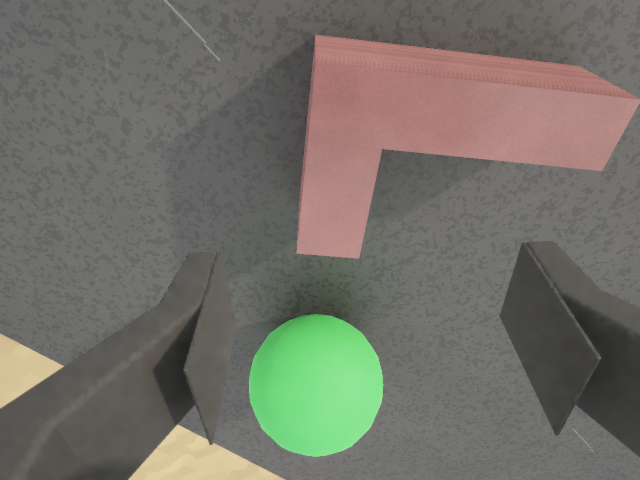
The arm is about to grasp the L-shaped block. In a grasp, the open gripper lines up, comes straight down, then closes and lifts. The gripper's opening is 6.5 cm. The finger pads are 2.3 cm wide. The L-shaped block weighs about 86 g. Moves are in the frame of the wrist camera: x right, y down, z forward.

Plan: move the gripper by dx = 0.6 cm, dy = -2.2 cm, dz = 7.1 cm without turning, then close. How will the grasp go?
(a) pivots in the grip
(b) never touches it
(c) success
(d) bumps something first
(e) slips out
c
